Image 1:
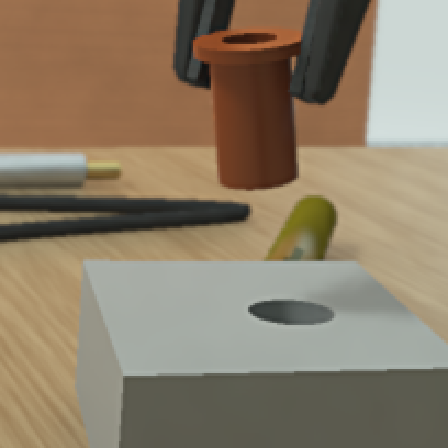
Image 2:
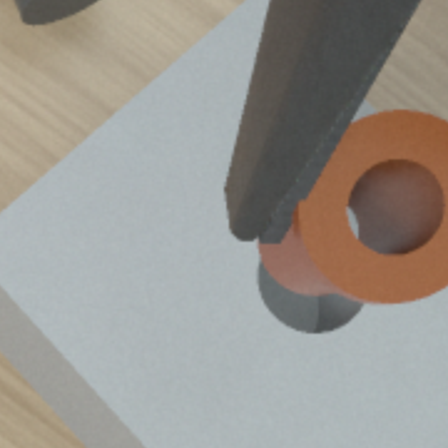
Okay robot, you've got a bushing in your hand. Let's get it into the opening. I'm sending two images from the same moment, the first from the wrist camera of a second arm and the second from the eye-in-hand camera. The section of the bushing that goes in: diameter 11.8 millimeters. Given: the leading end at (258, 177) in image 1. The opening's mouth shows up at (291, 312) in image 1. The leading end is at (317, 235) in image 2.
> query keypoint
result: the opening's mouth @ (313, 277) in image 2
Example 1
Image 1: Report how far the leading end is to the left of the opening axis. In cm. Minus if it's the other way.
0.64

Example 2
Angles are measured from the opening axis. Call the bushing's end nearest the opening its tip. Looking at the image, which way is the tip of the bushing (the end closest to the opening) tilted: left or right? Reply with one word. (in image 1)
right

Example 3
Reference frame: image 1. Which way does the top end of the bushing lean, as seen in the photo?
Left

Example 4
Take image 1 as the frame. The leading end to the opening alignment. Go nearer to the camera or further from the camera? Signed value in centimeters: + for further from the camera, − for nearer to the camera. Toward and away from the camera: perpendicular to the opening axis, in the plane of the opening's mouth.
-0.25

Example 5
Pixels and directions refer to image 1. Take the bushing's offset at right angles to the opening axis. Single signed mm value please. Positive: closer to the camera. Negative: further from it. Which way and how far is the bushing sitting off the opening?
-2.5

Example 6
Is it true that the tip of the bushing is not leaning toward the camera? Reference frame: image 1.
Yes

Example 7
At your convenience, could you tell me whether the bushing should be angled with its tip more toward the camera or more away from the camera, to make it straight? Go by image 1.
Toward

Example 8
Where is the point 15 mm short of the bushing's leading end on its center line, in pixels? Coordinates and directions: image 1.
(252, 78)

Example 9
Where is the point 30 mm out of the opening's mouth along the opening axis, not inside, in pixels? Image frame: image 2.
(437, 194)

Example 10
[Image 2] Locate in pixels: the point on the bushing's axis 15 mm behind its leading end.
(371, 216)

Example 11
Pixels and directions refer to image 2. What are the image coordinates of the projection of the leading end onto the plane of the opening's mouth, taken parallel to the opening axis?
(253, 283)

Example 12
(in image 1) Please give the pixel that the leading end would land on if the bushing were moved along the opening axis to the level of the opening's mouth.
(248, 304)

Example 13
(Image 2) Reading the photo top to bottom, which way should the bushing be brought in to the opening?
Toward the top
